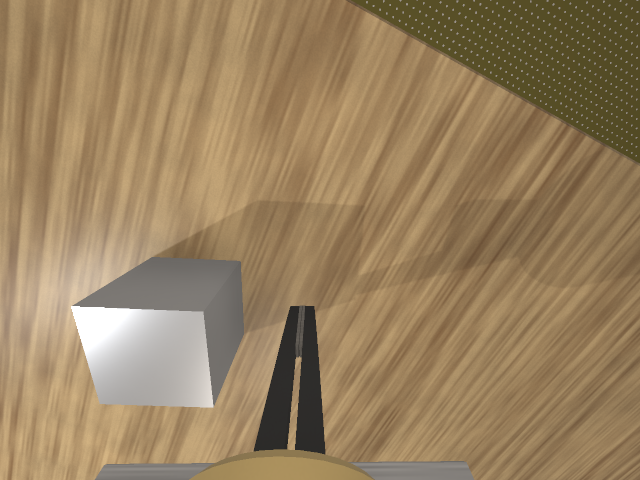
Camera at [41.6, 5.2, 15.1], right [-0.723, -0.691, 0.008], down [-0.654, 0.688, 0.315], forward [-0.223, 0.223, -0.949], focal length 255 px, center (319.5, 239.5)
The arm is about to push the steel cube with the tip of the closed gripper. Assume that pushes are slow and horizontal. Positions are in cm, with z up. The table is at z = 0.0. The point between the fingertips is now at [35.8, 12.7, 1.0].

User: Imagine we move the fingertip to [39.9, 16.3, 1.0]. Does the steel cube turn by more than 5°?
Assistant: No.

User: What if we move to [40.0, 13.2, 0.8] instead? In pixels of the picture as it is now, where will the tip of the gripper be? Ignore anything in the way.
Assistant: [247, 272]
